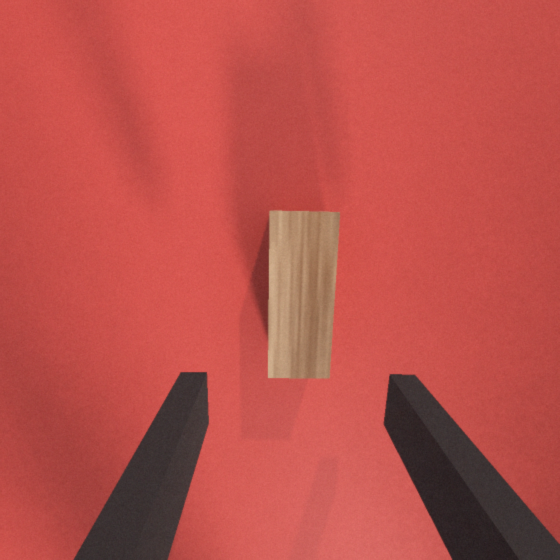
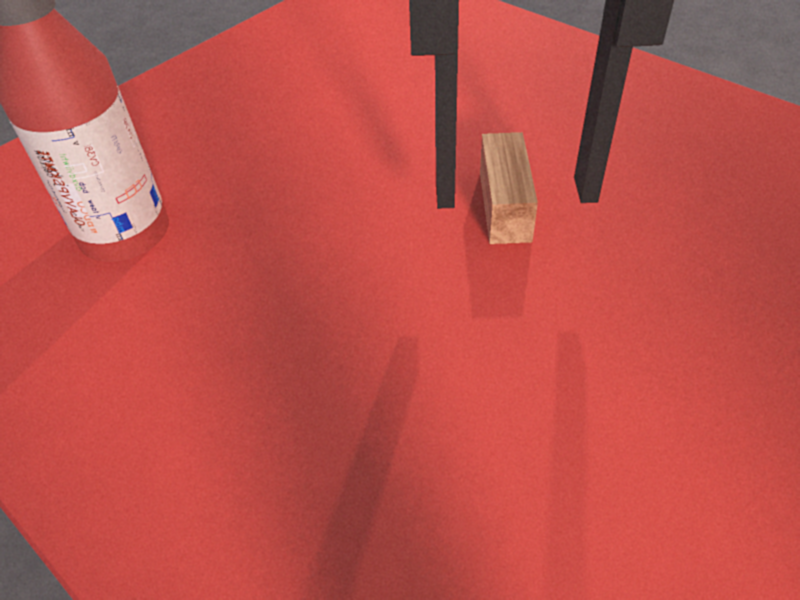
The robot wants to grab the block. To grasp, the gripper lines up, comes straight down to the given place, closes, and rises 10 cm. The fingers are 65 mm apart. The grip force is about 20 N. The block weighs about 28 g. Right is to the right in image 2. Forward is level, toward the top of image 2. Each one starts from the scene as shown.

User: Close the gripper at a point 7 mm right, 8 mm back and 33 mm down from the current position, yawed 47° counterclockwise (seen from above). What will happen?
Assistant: A finger catches its edge, and pushes it aside.

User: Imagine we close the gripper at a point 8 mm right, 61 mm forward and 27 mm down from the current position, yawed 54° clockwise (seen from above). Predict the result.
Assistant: It slips out as the fingers close.

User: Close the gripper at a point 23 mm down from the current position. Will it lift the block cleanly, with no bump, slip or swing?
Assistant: Yes

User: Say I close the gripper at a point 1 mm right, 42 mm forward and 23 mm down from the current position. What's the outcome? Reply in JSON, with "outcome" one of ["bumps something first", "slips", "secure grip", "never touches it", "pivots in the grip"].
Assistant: {"outcome": "secure grip"}

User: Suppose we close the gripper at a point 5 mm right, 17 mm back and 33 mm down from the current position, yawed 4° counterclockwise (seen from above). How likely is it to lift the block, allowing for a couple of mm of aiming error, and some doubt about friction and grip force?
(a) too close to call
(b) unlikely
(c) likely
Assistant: b

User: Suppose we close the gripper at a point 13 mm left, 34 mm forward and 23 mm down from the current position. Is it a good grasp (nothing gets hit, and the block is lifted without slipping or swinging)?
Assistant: Yes.

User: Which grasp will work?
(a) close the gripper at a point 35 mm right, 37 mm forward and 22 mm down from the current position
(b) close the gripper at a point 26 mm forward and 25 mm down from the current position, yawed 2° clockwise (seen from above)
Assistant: (b)

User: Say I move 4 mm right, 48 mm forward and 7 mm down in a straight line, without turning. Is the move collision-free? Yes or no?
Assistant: Yes

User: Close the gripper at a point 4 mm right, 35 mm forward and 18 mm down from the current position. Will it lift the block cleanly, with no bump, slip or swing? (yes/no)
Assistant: yes

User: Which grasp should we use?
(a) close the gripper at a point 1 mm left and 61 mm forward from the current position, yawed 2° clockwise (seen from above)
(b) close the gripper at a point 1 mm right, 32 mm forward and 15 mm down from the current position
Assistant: (b)
